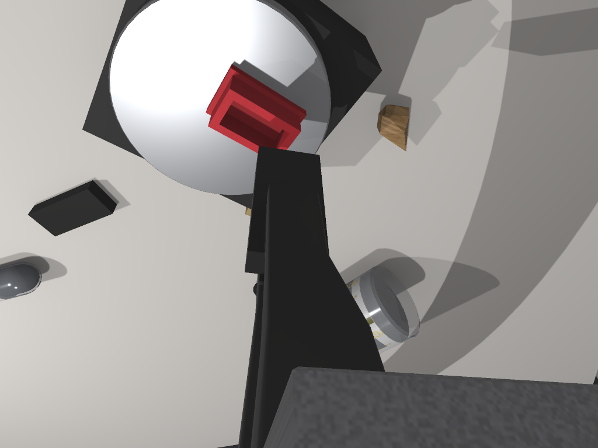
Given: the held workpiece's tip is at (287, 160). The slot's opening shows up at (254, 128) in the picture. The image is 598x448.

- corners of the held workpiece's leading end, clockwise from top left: (258, 145), (319, 154), (314, 174), (255, 166)
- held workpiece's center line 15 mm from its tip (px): (287, 184)
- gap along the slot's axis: 11.7 mm
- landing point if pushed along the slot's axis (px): (287, 144)
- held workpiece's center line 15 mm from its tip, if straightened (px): (287, 183)

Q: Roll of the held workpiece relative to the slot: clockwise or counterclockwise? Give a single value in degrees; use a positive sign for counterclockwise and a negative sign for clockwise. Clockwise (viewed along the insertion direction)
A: 24

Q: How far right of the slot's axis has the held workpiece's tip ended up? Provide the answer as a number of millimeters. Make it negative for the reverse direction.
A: 13.4

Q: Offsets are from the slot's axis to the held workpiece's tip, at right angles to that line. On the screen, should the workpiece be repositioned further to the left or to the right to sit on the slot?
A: It should be repositioned further to the left.

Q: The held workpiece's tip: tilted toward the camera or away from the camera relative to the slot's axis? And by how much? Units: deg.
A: toward, 1 degree

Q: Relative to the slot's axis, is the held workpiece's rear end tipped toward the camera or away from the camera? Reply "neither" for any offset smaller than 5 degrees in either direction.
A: neither

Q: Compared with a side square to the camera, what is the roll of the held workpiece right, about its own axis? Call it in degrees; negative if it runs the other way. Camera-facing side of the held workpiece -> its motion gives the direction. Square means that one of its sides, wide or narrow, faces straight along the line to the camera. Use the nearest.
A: 9

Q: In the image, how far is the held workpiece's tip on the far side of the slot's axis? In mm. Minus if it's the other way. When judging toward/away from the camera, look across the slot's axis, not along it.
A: 6.5

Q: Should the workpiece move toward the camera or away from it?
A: toward
